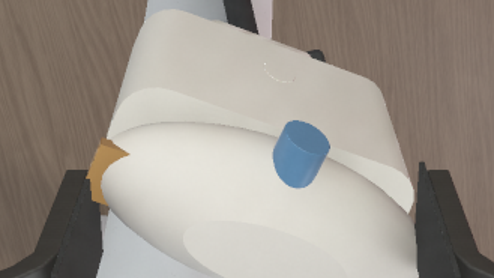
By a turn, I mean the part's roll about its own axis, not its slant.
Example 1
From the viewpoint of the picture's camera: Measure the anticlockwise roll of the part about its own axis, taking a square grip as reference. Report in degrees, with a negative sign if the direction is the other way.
-23
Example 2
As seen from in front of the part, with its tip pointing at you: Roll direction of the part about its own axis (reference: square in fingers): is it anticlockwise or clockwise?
Anticlockwise
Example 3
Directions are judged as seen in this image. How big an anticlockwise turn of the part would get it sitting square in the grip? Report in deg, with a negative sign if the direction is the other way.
23
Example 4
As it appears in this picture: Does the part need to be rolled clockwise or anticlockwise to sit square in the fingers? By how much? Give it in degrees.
Anticlockwise, 23°
